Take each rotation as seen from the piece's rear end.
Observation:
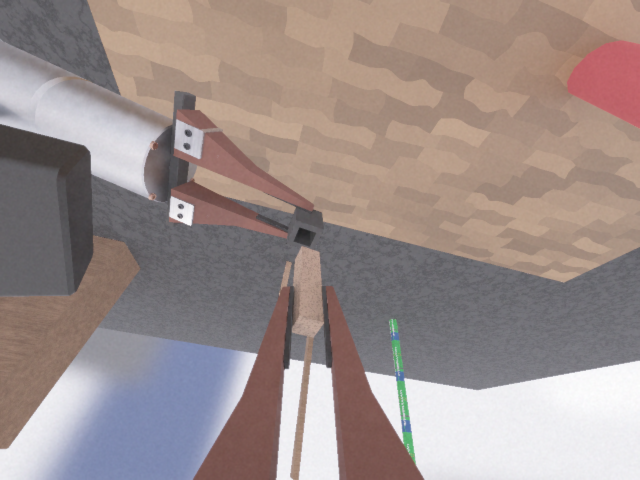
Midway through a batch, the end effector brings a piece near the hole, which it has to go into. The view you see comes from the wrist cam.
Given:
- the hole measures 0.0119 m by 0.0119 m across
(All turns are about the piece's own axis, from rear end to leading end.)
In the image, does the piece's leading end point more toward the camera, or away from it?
away
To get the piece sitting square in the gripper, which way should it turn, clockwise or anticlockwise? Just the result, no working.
anticlockwise
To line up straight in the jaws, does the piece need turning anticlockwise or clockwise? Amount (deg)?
23 deg anticlockwise
